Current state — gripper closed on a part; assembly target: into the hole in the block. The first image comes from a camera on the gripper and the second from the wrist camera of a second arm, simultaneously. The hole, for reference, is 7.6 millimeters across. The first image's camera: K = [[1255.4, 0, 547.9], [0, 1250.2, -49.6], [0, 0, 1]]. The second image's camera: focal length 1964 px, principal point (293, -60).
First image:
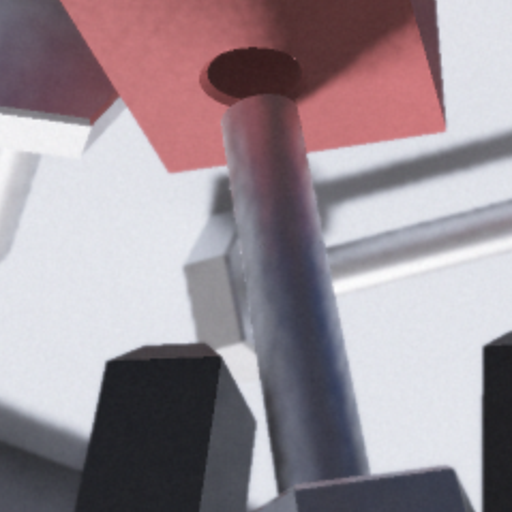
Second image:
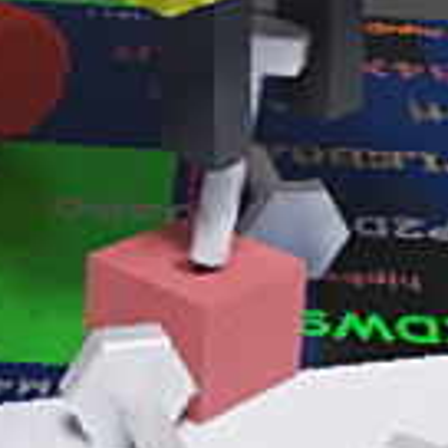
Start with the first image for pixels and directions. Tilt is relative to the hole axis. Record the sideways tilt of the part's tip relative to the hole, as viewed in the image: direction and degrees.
Left, 9°
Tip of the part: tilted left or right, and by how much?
Left by 9°
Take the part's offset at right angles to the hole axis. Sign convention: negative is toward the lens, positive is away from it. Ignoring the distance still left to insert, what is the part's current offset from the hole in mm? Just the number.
2.8
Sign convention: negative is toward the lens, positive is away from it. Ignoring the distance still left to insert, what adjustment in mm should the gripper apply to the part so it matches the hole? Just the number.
-2.8
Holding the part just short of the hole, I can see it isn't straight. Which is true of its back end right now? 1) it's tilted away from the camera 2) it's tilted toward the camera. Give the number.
2
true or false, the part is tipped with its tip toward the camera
false
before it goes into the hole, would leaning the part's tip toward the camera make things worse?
no
